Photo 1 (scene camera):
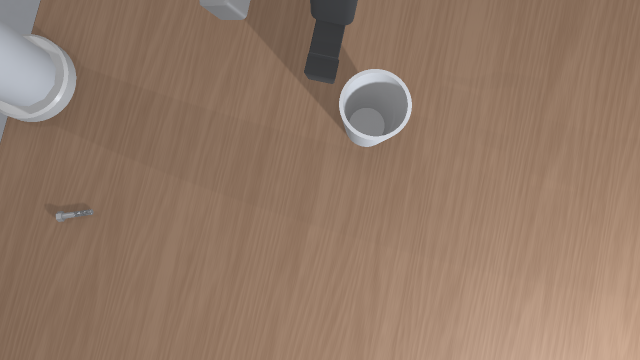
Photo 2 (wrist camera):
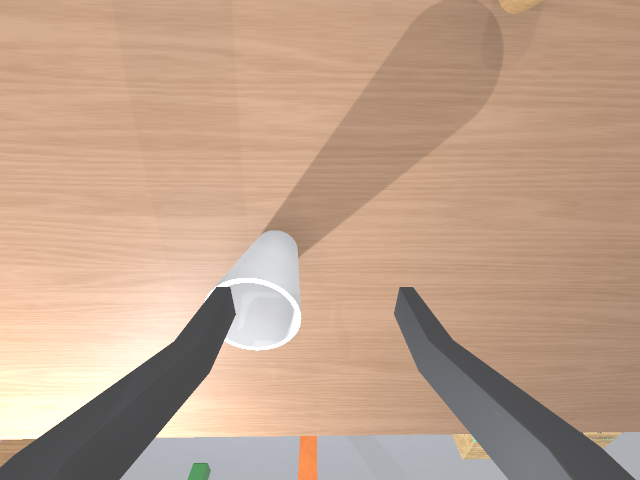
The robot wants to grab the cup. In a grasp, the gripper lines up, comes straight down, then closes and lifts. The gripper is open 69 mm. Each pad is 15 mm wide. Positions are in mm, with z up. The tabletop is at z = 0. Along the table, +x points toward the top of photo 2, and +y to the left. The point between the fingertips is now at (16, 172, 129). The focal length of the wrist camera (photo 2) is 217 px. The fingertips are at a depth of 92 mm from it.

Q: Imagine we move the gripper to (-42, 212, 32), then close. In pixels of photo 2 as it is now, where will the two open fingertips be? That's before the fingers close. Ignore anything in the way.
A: (236, 278) and (310, 278)

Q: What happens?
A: It's held firmly, and lifts cleanly.

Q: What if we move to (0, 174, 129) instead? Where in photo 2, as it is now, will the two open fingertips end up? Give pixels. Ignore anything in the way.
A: (235, 328) and (387, 328)
